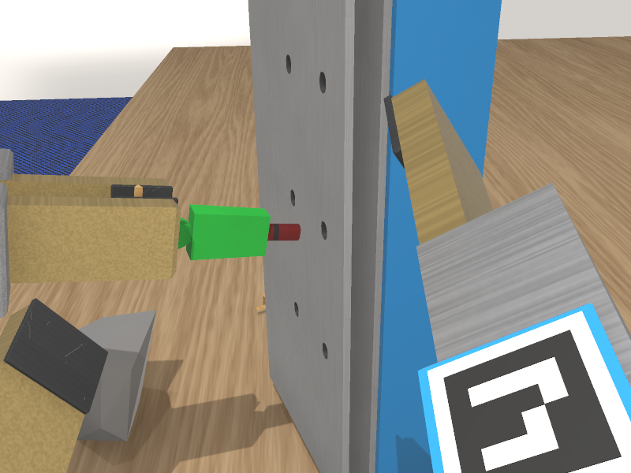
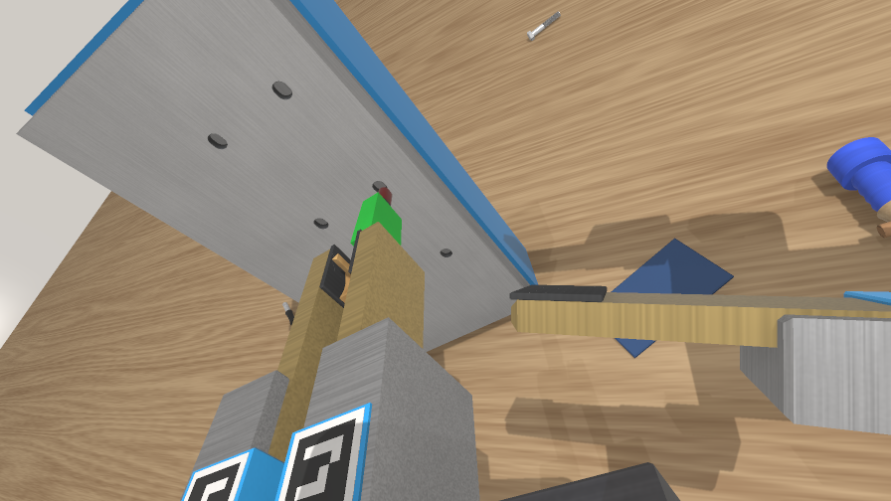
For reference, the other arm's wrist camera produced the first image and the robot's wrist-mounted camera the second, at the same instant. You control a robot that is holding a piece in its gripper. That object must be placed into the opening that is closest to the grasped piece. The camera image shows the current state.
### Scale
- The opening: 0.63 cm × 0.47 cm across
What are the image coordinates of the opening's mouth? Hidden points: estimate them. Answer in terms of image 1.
(323, 230)
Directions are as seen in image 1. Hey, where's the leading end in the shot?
(298, 232)
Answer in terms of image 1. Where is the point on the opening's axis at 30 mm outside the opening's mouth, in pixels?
(240, 246)
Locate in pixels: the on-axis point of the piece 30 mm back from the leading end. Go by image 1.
(208, 232)
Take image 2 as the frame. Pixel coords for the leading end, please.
(385, 193)
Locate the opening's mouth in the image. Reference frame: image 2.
(379, 187)
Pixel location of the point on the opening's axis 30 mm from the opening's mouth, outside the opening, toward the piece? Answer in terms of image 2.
(382, 240)
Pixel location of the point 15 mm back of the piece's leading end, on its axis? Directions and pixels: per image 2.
(381, 215)
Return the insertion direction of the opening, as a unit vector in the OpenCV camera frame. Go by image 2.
[-0.12, -0.74, 0.67]
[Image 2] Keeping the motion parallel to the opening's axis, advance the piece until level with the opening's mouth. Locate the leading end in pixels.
(384, 174)
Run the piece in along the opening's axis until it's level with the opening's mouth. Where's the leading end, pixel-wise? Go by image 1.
(329, 226)
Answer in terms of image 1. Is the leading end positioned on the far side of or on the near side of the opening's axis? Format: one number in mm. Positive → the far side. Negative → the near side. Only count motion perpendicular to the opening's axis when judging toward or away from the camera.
-6.4
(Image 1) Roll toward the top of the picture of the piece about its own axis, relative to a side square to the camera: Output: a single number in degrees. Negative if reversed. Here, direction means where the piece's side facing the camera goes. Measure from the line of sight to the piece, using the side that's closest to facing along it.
-24
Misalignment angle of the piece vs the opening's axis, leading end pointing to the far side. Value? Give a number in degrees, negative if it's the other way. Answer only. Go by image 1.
+4
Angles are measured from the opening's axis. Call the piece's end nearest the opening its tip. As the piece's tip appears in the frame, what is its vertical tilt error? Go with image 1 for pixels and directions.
Tip tilted down
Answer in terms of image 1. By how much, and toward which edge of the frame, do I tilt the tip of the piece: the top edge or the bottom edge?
10° toward the top edge
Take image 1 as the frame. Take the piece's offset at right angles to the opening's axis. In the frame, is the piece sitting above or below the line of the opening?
Above
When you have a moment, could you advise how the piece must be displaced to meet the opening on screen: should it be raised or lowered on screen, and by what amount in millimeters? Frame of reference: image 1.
Lowered, 1.0 mm
